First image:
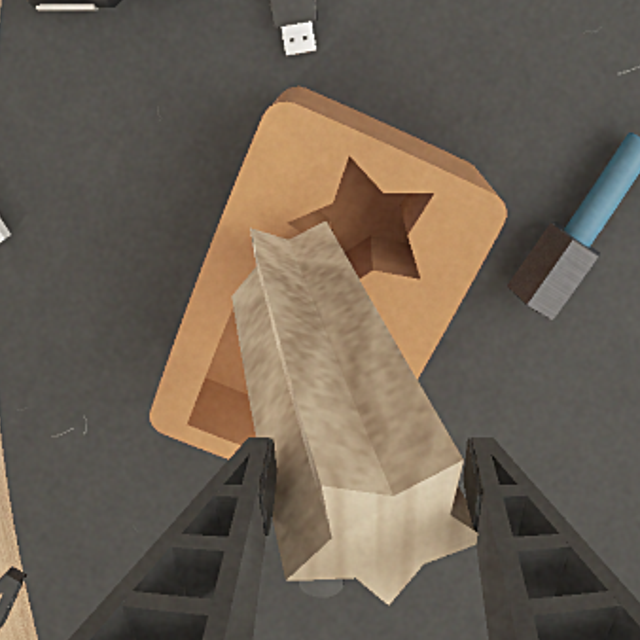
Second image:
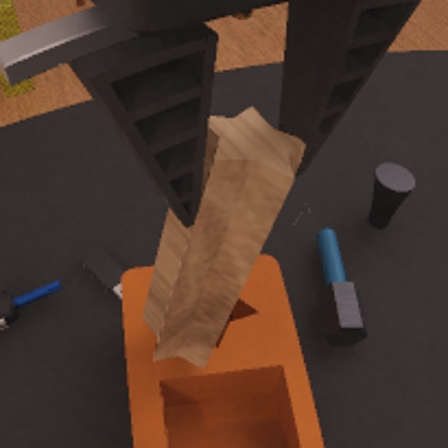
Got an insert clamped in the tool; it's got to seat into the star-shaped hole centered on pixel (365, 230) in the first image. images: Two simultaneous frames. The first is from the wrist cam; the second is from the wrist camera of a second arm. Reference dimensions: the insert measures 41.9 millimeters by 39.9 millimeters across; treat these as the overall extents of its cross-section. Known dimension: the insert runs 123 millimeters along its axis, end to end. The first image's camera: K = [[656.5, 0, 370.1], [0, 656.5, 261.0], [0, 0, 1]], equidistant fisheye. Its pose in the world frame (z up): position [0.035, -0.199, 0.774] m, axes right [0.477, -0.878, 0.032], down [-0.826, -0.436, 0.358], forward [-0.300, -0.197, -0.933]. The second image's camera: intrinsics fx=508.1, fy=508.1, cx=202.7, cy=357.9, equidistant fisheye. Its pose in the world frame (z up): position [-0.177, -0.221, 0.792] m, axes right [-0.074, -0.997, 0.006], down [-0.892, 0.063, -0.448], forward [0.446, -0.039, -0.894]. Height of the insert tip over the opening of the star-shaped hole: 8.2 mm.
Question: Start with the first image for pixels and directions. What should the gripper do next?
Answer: Swing the insert's tail end 13° left and 2° closer to the camera, pivoting on its leading end. Roll it 25° clockwise, as seen from its tail end. Shift the insert 25 mm right and 15 mm closer to the camera. Then push it straight in.
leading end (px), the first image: (290, 272)
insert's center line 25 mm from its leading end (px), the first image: (302, 305)
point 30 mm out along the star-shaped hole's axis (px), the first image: (367, 261)
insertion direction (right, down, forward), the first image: [-0.03, -0.36, 0.93]
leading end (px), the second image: (180, 335)
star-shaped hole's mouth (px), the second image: (210, 304)
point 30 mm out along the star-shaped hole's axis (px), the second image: (211, 272)
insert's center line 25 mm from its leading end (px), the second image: (190, 307)
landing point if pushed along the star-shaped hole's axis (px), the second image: (181, 343)
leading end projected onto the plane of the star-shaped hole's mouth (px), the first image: (292, 263)

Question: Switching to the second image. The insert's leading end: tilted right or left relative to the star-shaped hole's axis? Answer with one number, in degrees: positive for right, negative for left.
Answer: -13

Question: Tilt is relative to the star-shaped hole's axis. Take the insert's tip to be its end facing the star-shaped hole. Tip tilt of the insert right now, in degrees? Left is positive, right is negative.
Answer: +13°
